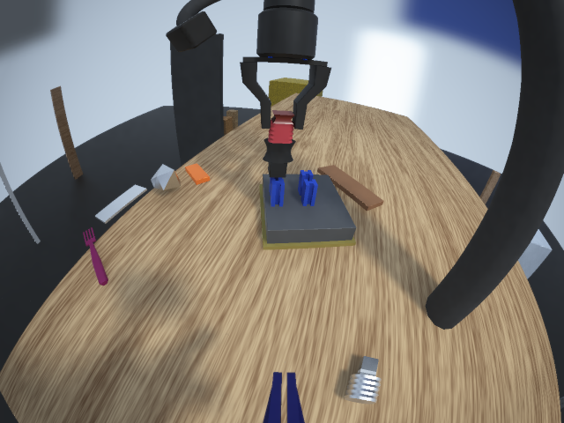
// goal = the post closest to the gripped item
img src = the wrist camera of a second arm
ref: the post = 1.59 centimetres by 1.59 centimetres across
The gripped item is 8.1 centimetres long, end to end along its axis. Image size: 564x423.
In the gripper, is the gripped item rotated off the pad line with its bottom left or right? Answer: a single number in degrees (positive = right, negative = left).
-2

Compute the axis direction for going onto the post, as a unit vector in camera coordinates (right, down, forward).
[-0.07, 0.78, 0.62]

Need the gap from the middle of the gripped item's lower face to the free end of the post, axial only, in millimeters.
9.2 mm

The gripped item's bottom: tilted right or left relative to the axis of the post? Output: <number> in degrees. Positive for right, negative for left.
-2

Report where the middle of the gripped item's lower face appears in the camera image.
(276, 173)

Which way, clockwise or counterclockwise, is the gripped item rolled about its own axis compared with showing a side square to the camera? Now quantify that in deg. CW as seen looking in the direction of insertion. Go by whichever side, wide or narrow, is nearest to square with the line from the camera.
Hard to tell from this view: probably between 4 degrees counterclockwise and 33 degrees counterclockwise. I'd look again from closer, or from another side.

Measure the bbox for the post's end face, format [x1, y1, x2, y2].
[271, 178, 284, 185]

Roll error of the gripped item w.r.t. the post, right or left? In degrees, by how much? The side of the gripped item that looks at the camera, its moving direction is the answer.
Hard to tell from this view: somewhere between 6 degrees left and 22 degrees right. I'd look again from closer, or from another side.

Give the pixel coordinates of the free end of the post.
(278, 181)

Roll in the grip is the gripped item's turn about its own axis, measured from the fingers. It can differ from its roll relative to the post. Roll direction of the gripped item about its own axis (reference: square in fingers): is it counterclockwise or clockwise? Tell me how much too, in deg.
Can't tell exactly from this view: somewhere between 15 degrees clockwise and 14 degrees counterclockwise. I'd look again from closer, or from another side.

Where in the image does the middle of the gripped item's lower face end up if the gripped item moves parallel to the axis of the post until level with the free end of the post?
(276, 179)

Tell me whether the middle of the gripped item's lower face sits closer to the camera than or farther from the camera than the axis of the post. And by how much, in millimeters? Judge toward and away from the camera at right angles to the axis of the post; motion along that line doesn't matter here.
Unclear from this view: somewhere between 3.0 mm farther and 14.0 mm farther. I'd look again from closer, or from another side.

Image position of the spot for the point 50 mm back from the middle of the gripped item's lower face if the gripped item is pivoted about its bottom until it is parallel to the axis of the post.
(279, 137)

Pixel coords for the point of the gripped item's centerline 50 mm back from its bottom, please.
(280, 137)
